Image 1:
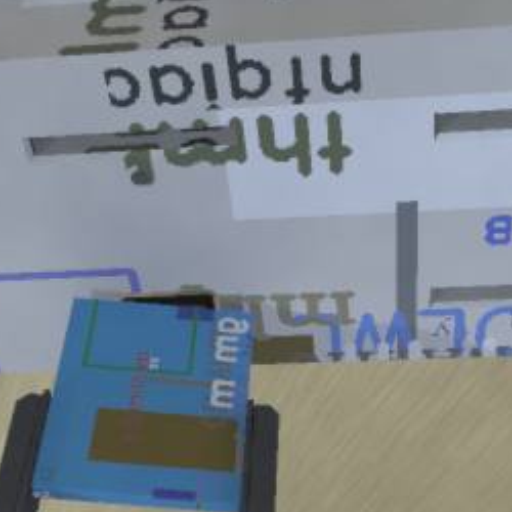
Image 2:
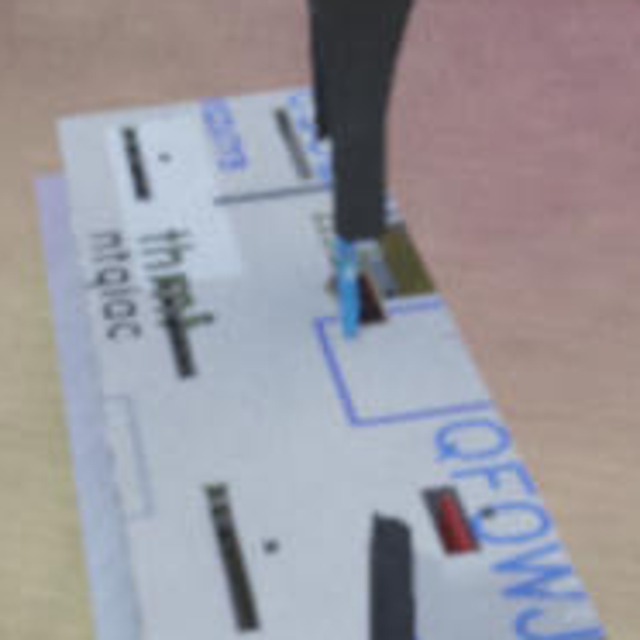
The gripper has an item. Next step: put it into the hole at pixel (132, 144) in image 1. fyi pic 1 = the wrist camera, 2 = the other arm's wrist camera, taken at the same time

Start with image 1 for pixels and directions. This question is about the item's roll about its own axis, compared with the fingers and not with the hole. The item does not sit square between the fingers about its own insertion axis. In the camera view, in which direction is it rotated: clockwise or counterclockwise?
Clockwise

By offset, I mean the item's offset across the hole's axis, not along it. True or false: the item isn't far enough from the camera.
False

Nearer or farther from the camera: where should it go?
nearer

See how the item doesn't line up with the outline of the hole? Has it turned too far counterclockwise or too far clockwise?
clockwise

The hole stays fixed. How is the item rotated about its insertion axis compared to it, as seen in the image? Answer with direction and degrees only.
clockwise 10 degrees

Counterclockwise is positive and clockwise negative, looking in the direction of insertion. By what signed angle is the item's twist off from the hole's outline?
-10°

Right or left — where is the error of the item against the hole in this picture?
Right

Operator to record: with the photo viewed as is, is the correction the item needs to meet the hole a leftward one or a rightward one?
Leftward

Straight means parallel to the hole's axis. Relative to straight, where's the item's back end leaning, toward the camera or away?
It's leaning toward the camera.

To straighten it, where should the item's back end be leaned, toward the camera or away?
It should be leaned away from the camera.
